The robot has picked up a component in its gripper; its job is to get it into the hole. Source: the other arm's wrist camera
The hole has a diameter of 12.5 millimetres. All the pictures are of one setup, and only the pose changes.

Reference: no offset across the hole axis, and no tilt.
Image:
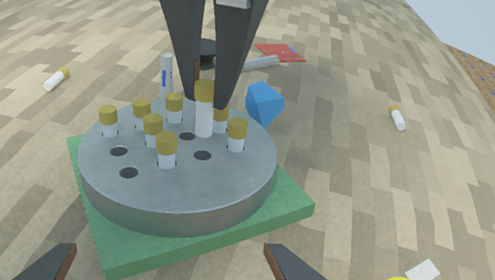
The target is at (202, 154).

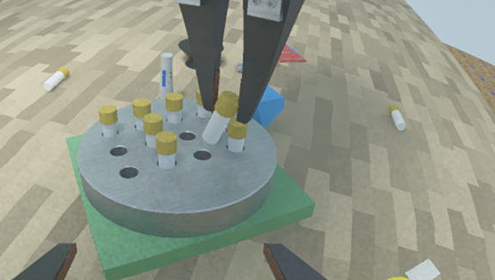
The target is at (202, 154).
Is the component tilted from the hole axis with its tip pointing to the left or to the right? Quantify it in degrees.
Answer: 17.7 degrees left
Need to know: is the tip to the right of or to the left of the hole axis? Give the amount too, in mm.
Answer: 4.3 mm right
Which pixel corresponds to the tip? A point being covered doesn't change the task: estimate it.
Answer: (209, 138)
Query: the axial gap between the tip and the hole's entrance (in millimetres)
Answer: 15.1

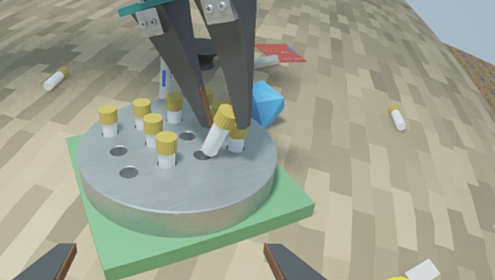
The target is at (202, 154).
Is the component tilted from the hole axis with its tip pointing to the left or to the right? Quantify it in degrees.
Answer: 17.6 degrees left
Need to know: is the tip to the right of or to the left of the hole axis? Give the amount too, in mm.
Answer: 4.3 mm right
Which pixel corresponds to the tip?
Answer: (208, 151)
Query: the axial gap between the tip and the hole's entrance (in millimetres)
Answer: 3.6

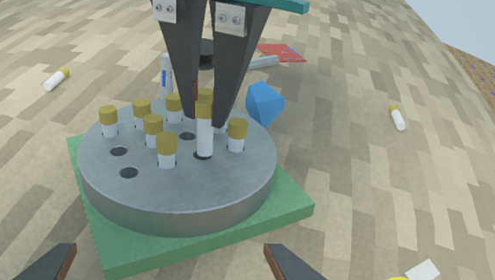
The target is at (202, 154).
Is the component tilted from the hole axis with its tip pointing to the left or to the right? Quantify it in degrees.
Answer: 2.0 degrees right
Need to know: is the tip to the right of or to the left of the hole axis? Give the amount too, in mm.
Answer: 1.4 mm right
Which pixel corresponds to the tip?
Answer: (204, 154)
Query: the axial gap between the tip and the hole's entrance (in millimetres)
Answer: 1.3

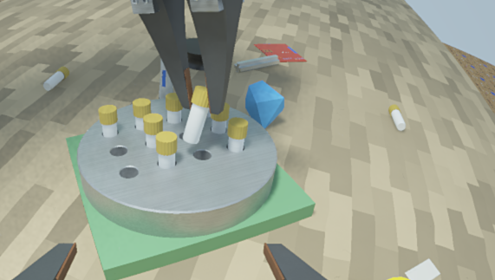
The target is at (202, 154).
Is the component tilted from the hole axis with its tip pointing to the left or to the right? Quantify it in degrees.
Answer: 13.9 degrees left
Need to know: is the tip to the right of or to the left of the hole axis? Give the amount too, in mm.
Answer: 8.7 mm left
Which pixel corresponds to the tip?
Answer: (190, 140)
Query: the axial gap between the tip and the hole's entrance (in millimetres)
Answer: 11.7

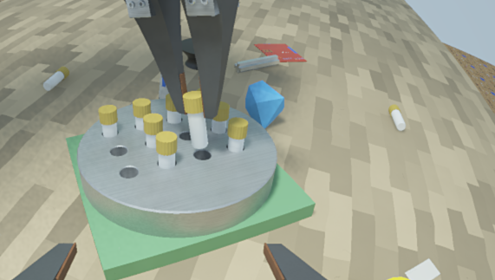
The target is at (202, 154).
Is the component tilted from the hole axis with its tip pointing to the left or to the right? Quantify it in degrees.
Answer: 8.4 degrees right
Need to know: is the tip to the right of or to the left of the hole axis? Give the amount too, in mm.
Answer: 2.0 mm left
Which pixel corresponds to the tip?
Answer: (200, 145)
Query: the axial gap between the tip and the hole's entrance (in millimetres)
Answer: 8.3

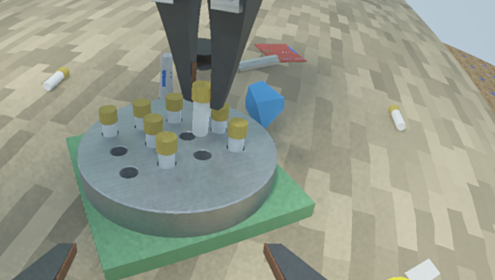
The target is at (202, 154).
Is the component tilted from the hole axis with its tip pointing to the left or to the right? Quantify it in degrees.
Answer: 1.2 degrees left
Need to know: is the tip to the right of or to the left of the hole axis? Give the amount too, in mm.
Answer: 2.6 mm left
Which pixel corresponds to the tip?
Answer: (199, 132)
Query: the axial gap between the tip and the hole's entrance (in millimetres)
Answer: 11.9

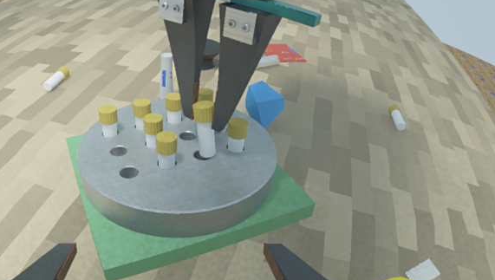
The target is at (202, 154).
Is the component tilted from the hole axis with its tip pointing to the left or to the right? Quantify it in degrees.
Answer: 7.1 degrees right
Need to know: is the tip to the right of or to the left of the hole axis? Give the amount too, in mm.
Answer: 3.5 mm right
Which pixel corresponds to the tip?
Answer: (207, 153)
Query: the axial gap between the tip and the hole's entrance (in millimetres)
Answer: 1.0
